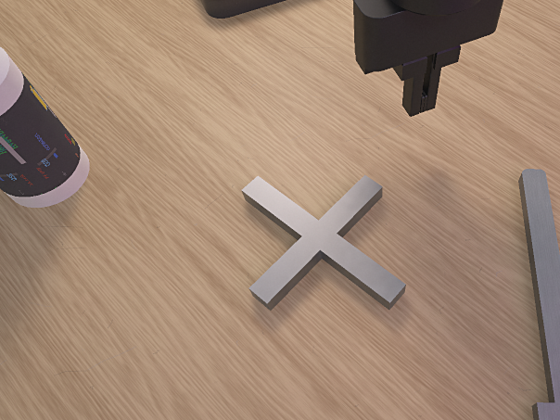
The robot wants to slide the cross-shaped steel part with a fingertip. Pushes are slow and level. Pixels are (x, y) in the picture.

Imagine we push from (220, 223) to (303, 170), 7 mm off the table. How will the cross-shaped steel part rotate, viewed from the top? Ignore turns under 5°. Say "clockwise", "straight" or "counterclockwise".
clockwise
